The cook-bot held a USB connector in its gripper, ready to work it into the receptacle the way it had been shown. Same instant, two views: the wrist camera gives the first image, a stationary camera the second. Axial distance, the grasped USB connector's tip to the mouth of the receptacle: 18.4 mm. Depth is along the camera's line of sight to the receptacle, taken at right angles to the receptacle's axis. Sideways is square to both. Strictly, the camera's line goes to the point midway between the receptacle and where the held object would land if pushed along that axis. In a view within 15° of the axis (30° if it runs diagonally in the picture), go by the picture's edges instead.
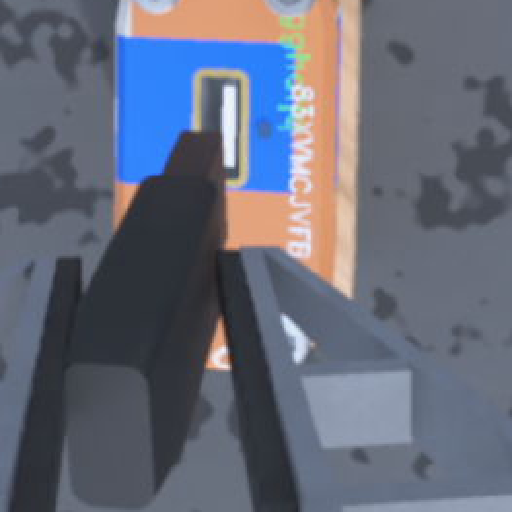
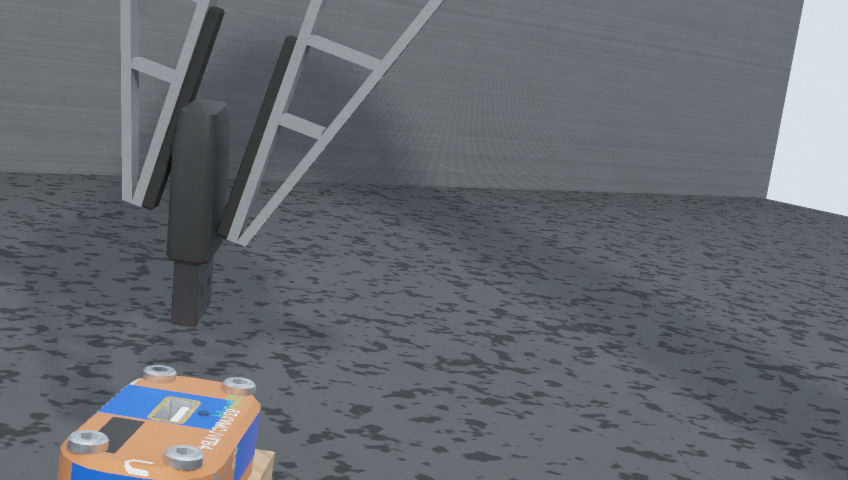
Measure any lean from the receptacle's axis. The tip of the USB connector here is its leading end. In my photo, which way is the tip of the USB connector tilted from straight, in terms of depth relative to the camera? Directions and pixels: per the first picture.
Toward the camera
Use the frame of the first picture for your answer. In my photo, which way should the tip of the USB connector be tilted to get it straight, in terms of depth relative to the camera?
Away from the camera
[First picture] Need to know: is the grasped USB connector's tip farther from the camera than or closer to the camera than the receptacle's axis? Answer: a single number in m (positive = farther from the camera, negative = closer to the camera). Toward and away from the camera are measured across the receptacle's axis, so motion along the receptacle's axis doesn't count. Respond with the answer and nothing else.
0.000
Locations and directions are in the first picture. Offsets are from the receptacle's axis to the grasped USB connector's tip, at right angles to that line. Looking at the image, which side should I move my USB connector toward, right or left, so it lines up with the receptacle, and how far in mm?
Left, 1 mm
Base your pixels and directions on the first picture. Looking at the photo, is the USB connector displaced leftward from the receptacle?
No
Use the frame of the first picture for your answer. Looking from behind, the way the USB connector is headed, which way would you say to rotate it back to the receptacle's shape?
Clockwise.
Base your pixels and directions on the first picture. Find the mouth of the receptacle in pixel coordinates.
(220, 128)
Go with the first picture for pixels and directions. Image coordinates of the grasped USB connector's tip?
(204, 184)
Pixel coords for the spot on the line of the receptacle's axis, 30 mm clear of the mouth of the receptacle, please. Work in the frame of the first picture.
(171, 212)
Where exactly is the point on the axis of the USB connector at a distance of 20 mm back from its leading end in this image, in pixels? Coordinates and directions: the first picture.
(163, 292)
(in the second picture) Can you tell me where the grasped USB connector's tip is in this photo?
(190, 314)
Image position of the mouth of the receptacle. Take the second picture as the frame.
(174, 409)
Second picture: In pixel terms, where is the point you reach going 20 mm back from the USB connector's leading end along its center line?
(198, 207)
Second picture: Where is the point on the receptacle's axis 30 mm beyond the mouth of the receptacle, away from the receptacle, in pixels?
(193, 248)
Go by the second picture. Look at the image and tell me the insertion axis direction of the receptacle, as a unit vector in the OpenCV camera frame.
[-0.14, 0.98, 0.16]
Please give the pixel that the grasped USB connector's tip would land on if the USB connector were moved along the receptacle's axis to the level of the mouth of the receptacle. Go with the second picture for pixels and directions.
(179, 412)
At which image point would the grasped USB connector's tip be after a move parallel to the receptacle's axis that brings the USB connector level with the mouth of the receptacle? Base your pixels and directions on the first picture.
(229, 136)
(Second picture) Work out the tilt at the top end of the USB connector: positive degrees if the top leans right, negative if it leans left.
-3°
